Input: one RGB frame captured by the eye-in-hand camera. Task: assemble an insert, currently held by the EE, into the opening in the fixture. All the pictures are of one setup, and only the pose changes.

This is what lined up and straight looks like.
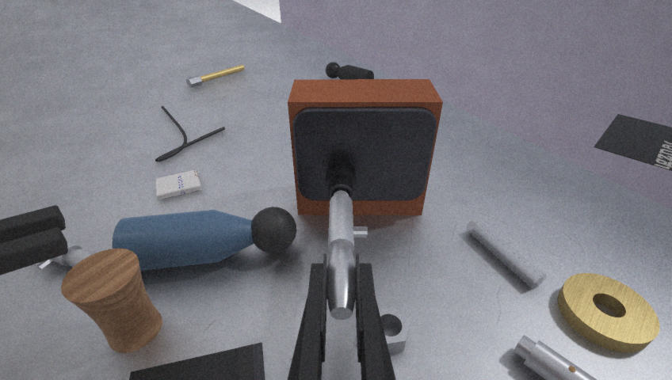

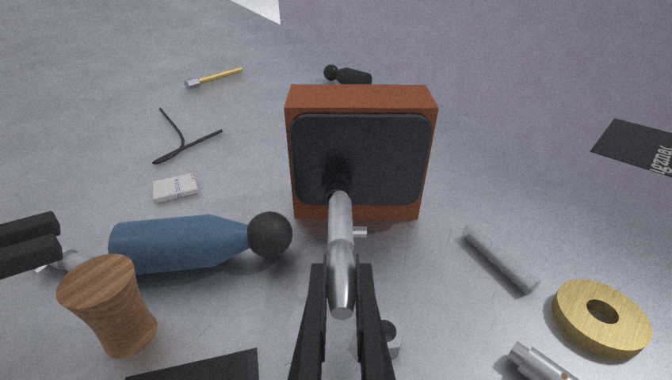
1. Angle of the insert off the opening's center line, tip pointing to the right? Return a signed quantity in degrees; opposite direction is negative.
-1

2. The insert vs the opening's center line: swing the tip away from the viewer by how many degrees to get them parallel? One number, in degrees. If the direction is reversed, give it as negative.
0

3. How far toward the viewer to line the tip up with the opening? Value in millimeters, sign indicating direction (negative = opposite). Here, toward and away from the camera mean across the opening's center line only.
-2

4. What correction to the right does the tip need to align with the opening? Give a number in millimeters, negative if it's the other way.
-2

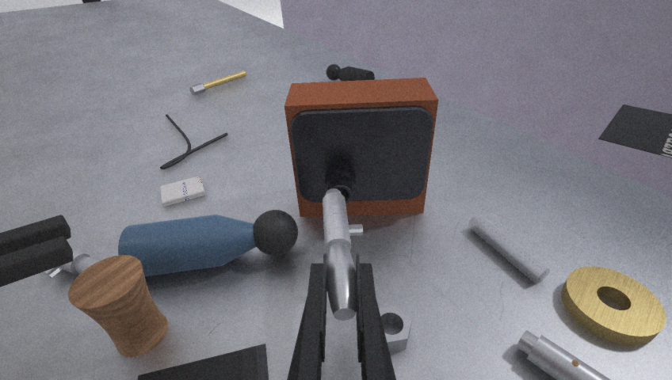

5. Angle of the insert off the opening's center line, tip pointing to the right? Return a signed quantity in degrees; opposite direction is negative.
-4

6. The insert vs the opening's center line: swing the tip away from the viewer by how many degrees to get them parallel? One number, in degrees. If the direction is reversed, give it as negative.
+2

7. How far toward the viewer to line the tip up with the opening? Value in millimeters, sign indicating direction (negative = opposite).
-3

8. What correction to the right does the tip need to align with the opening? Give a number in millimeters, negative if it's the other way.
+4

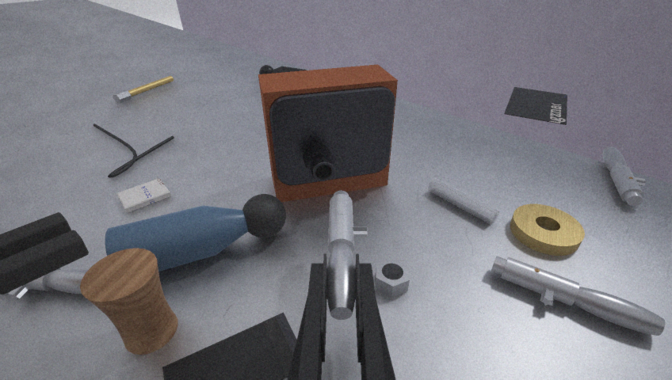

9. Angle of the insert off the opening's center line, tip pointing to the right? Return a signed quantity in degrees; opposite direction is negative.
+15

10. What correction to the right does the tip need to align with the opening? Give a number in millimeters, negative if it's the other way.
-3

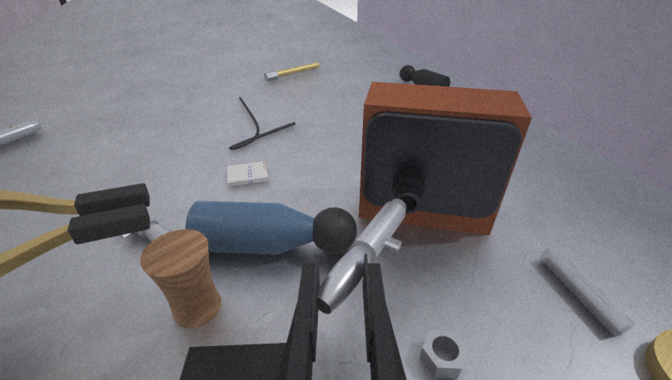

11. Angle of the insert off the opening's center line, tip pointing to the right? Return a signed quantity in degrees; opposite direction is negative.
+20

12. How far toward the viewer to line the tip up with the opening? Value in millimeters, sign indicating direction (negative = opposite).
0

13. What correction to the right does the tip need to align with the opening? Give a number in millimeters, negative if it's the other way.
+4

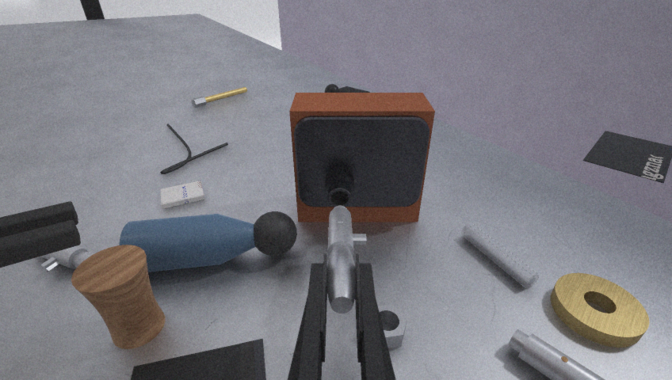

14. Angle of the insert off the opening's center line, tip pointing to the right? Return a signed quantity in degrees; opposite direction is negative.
0

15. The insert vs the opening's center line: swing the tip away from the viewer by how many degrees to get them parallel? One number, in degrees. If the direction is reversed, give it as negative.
-7

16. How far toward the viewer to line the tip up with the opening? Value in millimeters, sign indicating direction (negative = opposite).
+4

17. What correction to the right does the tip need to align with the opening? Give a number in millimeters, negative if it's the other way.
0

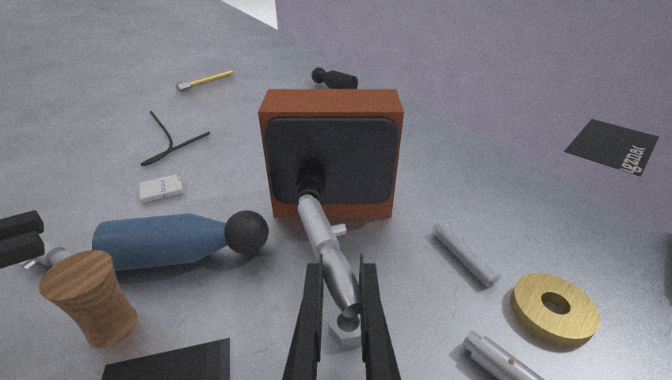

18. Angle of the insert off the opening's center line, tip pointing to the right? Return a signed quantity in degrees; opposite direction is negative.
-19

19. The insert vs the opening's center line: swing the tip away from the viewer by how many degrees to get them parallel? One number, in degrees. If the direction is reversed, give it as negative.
-4

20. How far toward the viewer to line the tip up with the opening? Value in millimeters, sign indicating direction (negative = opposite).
-8

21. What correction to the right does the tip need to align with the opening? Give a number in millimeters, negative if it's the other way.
+1

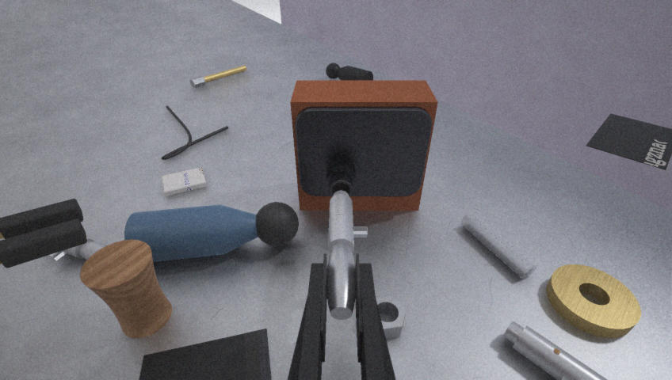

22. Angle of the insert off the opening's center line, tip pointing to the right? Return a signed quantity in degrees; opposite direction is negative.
0

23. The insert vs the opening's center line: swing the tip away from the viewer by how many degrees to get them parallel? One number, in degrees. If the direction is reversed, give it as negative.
0

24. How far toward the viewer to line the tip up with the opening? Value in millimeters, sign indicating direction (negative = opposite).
-4

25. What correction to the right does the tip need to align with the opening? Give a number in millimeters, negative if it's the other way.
0
